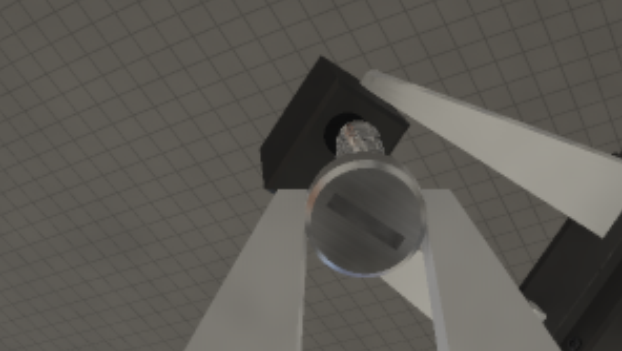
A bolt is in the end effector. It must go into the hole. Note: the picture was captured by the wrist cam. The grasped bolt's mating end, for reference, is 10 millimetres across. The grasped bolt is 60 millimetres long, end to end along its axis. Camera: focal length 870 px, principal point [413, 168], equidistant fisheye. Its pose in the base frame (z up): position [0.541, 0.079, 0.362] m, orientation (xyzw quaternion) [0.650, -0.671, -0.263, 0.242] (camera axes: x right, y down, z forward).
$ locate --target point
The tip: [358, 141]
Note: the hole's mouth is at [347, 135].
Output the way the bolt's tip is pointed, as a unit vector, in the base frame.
[-0.47, 0.11, -0.88]
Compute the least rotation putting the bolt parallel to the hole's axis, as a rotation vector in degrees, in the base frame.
[6, -2, -3]
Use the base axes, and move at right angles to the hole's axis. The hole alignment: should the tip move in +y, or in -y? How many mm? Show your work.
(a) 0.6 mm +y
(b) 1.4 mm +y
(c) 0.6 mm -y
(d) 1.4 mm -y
Move right ≈ -1.4 mm, along [-0.13, -0.97, -0.19]
Move down in the image ≈ 0.6 mm, along [-0.89, 0.03, 0.45]
y: -1.4 × -0.97 + 0.6 × 0.03 = 1.4 mm
Answer: b
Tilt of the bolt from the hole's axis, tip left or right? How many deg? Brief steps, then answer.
Tip at [358, 141]
50 mm back along its center line: [364, 203]
If it were straight, that would be at [400, 210]
The difference has a component of 35.3 px left
At about 5.99 px/mm, that's 35.3 / 5.99 = 5.9 mm
Its tail end leans asin(5.9 / 50) = 7° that way, so its tip points right
Answer: Right, 7 deg
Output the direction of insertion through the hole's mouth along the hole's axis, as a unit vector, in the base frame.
[-0.43, 0.23, -0.87]
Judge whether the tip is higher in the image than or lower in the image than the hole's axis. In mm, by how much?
Higher, 0.6 mm
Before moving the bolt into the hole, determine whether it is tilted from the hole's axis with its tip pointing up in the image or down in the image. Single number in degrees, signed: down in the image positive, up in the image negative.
2
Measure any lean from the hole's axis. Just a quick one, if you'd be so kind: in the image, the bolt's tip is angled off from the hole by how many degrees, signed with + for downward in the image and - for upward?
+2°
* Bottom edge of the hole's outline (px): [347, 157]
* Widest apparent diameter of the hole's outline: 46 px
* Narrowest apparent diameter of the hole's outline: 44 px
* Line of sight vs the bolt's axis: 12 deg
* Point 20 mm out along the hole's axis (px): [358, 156]
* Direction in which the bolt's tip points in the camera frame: [-0.08, -0.23, 0.97]
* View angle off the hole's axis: 15 deg
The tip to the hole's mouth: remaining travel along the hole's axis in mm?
Hard to tell when looking along the axis: probably 3 to 24 mm. A look from the side would settle it.
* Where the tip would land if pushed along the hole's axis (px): [352, 132]
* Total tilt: 7 deg
